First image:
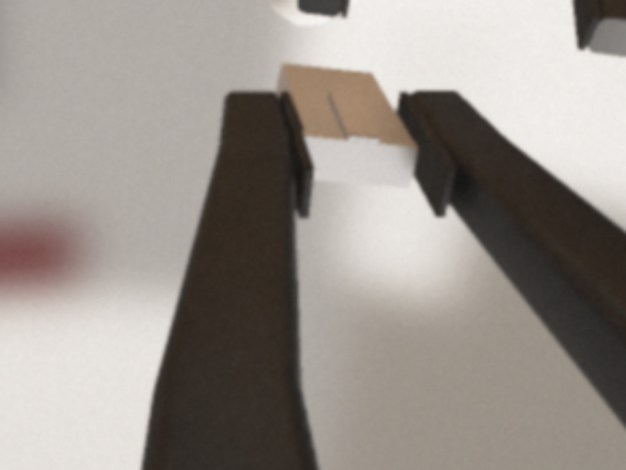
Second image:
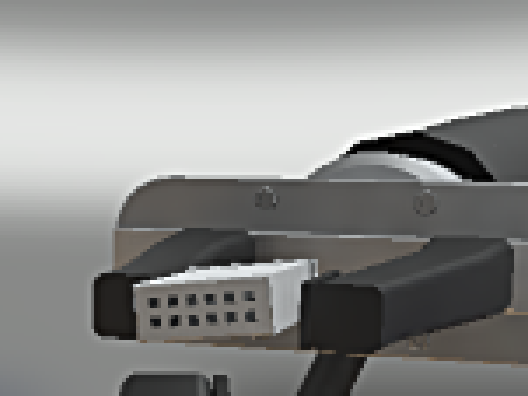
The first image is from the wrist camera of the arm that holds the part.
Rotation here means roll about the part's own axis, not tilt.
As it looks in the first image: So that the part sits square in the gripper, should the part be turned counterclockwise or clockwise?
counterclockwise
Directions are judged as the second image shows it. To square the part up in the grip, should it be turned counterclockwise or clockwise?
clockwise
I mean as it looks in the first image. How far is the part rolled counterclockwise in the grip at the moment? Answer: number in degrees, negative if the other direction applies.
-6.9
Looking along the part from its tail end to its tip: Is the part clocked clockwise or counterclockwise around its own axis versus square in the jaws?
clockwise
